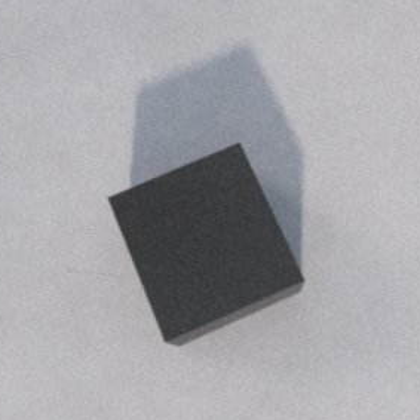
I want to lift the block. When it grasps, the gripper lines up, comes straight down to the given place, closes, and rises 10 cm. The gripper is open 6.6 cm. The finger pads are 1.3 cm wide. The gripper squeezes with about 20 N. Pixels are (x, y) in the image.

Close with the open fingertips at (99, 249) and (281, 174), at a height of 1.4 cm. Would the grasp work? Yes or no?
Yes
